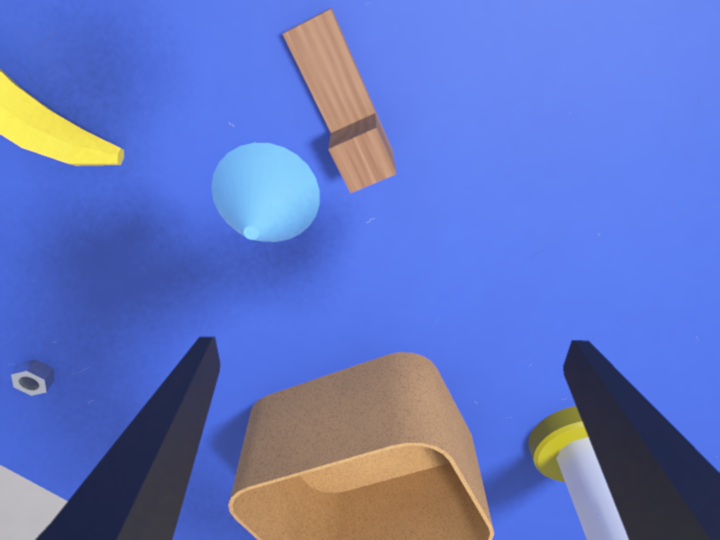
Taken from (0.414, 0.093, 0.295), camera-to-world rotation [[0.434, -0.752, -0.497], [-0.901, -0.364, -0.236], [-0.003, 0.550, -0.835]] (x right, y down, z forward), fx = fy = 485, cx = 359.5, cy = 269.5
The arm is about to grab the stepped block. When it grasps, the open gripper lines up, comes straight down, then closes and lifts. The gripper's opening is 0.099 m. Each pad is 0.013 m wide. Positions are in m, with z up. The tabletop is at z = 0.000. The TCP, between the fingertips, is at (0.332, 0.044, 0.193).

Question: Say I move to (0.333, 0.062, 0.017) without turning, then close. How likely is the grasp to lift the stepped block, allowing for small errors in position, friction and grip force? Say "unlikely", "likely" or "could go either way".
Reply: likely

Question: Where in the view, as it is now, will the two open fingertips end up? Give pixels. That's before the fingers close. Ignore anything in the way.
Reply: (264, 130) and (435, 132)

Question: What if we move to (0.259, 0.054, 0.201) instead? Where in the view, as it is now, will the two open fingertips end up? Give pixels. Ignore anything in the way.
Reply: (122, 502) and (414, 504)

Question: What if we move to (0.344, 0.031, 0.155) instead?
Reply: (291, 264) and (580, 268)

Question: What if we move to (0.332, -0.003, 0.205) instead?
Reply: (366, 431) and (711, 434)

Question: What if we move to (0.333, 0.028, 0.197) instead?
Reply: (268, 378) and (619, 381)

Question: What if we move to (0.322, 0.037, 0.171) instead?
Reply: (246, 333) and (542, 336)

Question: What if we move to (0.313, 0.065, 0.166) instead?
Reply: (161, 315) and (453, 318)

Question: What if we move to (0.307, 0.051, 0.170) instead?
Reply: (191, 348) and (479, 351)
